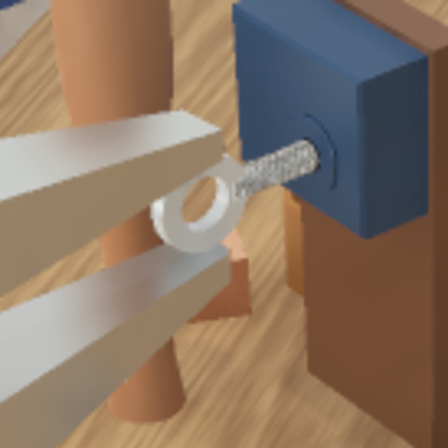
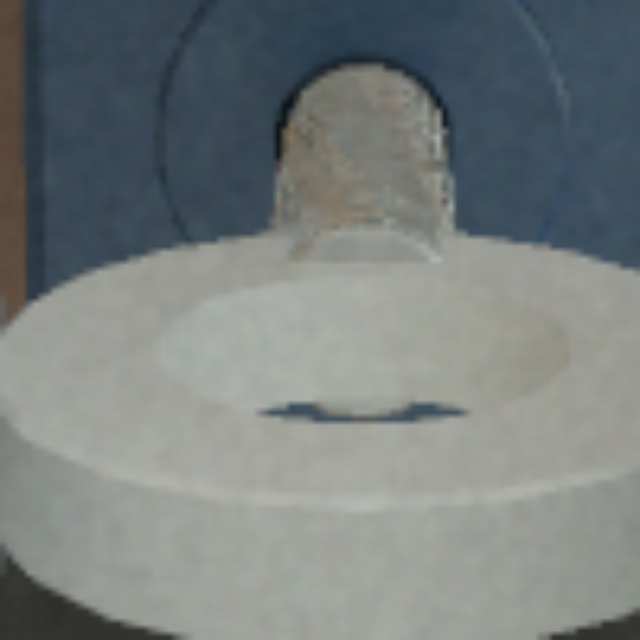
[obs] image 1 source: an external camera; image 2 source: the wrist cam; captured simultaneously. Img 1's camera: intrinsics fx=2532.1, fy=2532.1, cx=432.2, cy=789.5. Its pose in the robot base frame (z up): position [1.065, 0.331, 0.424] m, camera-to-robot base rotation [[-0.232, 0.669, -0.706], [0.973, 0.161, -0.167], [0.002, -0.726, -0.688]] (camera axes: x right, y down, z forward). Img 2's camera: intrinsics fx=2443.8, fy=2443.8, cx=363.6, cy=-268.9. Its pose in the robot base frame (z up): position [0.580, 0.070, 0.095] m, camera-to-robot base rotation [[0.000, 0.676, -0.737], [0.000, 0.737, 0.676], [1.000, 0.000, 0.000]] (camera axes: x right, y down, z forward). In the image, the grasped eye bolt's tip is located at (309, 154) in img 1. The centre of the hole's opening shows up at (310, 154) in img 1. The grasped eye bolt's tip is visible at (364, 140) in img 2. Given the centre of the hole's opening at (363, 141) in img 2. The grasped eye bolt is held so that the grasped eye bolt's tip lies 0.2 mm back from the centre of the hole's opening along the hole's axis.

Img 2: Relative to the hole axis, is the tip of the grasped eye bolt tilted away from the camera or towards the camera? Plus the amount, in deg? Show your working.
If it were straight, the grasped eye bolt would be seen about 15° from end-on
It's seen about 15° from end-on
Its rear end leans 15 - 15 = 0°
Answer: 0 deg
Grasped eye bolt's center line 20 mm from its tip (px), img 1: (247, 180)
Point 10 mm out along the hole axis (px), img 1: (279, 167)
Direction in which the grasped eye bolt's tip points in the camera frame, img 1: [0.77, -0.44, 0.47]
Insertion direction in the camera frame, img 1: [0.77, -0.44, 0.47]
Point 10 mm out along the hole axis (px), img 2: (363, 201)
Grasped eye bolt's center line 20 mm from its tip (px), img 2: (364, 272)
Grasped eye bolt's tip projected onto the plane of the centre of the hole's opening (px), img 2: (364, 139)
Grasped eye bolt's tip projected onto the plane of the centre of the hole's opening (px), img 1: (309, 154)
